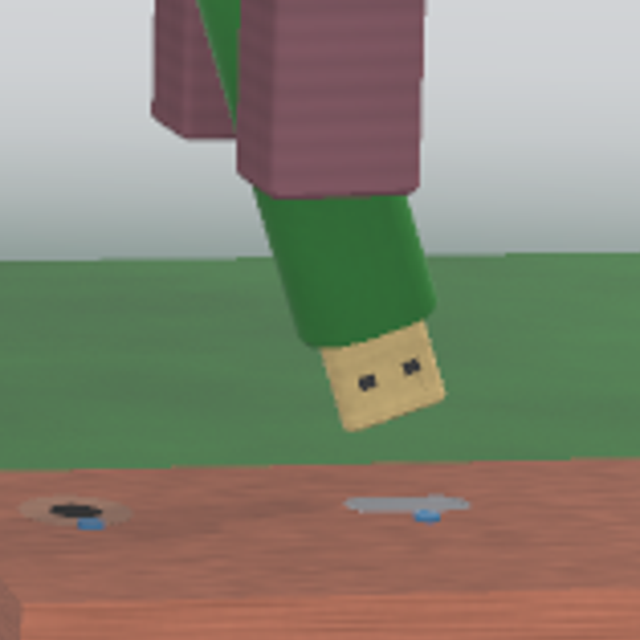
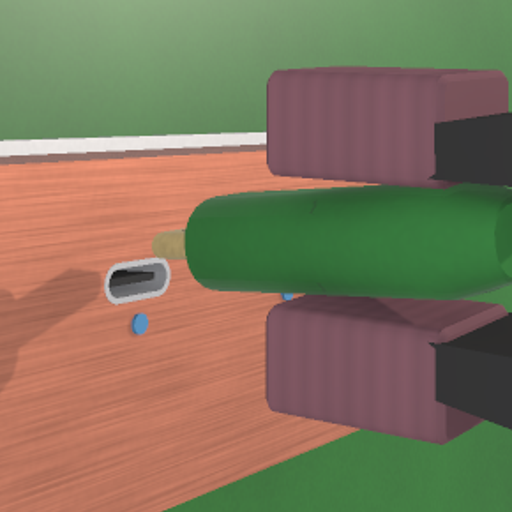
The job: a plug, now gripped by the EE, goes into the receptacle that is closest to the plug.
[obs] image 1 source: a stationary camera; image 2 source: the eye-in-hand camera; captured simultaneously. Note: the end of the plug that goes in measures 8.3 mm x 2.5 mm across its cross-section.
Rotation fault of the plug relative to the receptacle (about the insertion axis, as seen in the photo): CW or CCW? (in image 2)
CCW
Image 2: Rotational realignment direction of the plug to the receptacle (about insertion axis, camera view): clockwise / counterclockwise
clockwise
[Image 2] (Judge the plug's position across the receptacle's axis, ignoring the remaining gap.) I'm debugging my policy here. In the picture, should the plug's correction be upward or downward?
Downward
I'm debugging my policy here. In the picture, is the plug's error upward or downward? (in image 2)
Upward
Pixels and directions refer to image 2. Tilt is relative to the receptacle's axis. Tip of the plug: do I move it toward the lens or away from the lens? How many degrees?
Toward the lens, 17.7°
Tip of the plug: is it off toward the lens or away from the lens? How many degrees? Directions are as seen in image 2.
Away from the lens, 17.7°
